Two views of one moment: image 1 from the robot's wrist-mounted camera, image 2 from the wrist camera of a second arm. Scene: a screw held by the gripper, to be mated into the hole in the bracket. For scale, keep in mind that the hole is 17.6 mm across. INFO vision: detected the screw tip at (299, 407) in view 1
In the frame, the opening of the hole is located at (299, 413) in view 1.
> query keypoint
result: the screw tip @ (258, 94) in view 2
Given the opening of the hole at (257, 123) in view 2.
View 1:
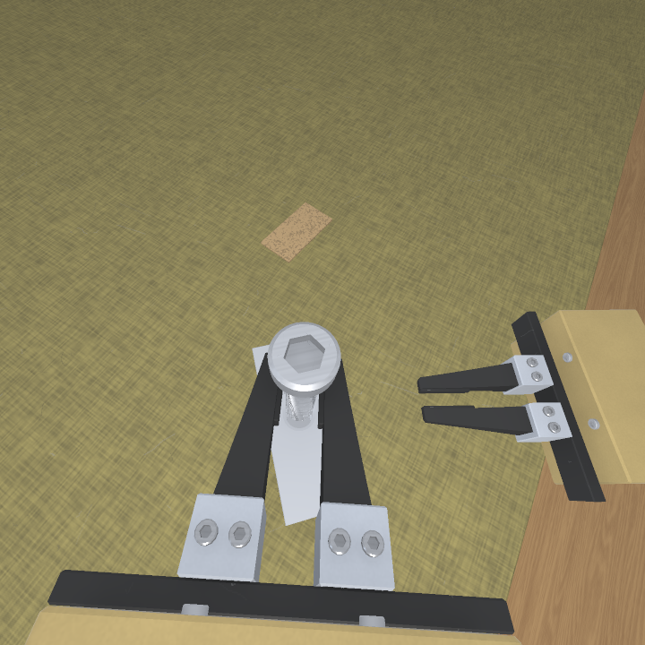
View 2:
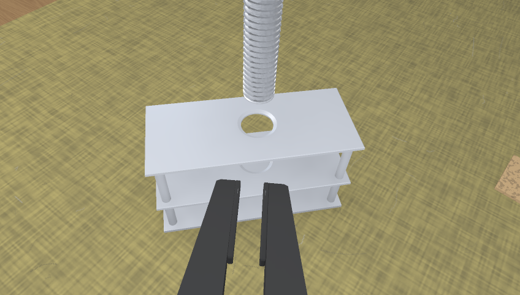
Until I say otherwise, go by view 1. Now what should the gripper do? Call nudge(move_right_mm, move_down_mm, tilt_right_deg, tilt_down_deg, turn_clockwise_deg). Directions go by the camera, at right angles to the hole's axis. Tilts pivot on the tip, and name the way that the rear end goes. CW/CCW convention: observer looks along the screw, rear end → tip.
nudge(0.2, 0.0, 0, 0, 0)
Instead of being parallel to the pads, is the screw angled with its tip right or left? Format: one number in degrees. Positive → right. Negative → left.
0
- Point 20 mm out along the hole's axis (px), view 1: (299, 407)
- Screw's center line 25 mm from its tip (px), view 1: (300, 398)
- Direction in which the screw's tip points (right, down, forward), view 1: [-0.05, 0.43, 0.90]
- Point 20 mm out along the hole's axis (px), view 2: (258, 95)
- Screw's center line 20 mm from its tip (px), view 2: (260, 61)
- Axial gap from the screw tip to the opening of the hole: 20.6 mm
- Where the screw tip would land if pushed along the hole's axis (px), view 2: (257, 122)
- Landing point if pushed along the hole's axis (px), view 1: (298, 413)
